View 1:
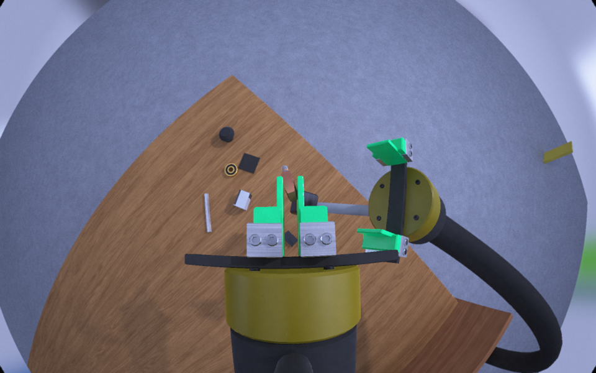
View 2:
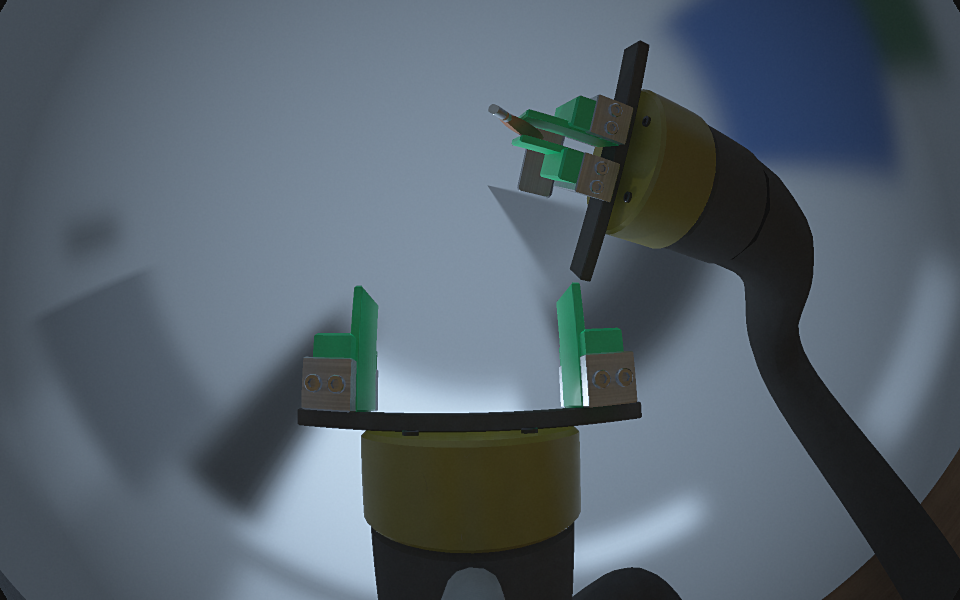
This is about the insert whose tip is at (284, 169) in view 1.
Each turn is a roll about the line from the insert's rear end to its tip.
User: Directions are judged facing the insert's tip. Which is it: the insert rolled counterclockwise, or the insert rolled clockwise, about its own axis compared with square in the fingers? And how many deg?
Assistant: Clockwise, 16°
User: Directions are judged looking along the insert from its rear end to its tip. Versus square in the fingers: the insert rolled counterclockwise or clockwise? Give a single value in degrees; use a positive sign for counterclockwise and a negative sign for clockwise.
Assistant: 16
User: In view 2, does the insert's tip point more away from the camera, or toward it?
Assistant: Toward
